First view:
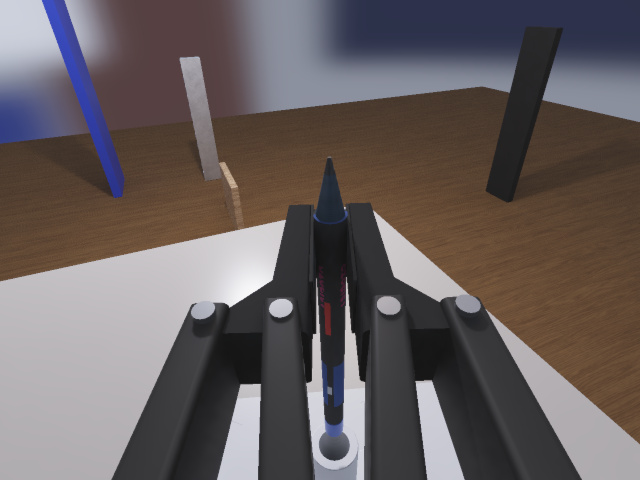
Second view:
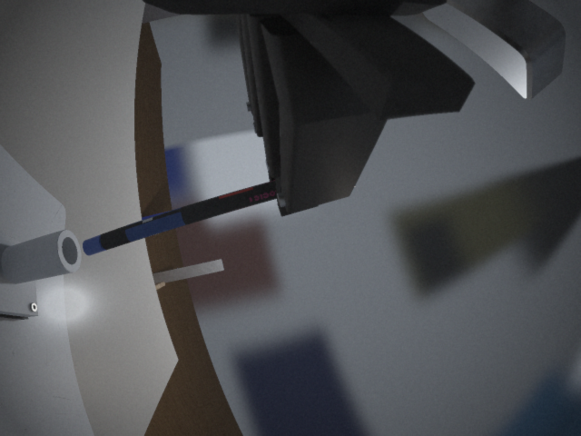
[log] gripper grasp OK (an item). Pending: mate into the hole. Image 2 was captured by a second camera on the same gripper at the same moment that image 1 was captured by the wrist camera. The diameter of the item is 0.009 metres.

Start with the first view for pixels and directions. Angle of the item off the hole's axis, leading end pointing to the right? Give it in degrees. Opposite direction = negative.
0
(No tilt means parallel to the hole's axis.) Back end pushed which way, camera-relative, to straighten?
Away from the camera.
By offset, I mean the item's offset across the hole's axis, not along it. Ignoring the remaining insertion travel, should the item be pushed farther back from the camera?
No.
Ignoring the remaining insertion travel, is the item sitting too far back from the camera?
Yes.
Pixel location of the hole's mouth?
x=334, y=444
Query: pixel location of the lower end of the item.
x=334, y=428
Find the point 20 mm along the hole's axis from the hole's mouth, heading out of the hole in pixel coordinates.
x=334, y=422
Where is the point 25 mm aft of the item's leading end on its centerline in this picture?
x=333, y=404
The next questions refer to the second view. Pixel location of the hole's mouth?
x=70, y=250
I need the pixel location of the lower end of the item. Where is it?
x=86, y=248
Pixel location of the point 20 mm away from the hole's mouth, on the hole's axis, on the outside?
x=96, y=244
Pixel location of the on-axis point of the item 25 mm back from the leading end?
x=119, y=236
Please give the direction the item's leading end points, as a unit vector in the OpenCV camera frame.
[-0.95, 0.28, -0.13]
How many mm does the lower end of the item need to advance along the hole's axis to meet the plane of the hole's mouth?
11.7 mm
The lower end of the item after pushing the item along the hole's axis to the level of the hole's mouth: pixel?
x=71, y=251
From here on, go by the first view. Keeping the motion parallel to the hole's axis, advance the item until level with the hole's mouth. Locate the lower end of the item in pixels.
x=334, y=441
